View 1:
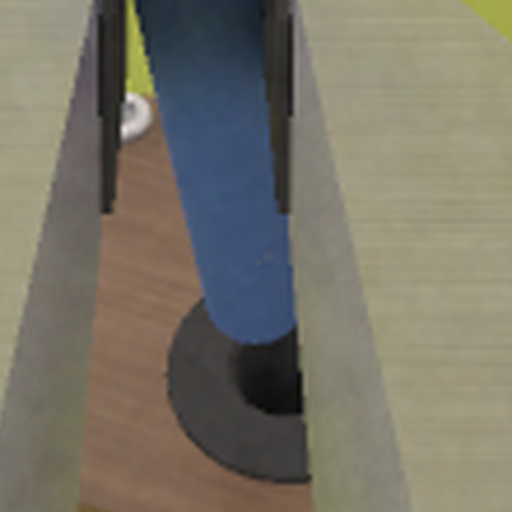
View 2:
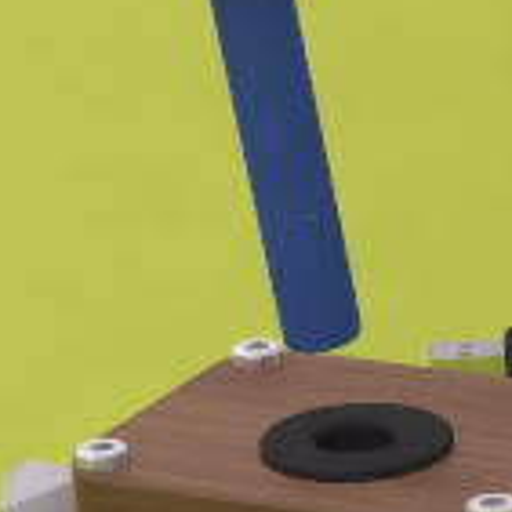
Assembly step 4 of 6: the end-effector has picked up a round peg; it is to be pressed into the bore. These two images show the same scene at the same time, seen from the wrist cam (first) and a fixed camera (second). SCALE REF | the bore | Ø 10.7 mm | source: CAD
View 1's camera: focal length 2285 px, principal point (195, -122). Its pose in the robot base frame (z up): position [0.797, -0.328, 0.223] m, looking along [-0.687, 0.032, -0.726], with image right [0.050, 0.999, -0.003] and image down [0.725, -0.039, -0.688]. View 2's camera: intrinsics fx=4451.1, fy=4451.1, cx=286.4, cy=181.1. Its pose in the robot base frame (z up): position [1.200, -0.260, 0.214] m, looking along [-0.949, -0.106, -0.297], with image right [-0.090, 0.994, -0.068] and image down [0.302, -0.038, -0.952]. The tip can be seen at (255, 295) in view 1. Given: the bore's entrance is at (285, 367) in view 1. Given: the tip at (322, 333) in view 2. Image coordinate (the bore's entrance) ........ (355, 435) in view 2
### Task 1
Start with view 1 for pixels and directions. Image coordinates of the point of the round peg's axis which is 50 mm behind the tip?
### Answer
(207, 49)
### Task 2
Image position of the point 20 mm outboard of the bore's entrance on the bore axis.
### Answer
(290, 259)
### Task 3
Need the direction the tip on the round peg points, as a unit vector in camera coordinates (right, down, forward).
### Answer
[0.10, 0.55, 0.83]
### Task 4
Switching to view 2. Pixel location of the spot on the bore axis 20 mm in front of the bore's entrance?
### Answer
(345, 286)
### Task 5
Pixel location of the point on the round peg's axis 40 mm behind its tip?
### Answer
(263, 50)
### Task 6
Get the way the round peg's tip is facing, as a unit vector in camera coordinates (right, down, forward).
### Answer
[0.19, 0.88, 0.43]
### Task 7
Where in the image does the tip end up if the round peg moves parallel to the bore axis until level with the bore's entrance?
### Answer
(329, 436)
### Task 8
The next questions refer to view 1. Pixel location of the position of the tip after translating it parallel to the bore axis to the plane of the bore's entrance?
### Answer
(253, 369)
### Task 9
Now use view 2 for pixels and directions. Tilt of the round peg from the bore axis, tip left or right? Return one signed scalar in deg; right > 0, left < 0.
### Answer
7
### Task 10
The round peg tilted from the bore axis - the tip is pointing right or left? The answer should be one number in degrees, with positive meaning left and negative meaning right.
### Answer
-7
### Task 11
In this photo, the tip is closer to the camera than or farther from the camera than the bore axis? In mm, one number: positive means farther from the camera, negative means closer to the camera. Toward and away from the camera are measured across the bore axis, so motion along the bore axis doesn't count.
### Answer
0.3
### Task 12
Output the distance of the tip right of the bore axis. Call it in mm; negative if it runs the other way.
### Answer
-3.3
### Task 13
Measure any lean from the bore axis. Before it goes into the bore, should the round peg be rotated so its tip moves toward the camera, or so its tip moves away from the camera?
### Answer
It should be rotated so its tip moves toward the camera.
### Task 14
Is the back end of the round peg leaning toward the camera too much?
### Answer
Yes
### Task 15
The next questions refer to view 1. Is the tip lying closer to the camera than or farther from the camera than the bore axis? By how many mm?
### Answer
closer, 0.4 mm
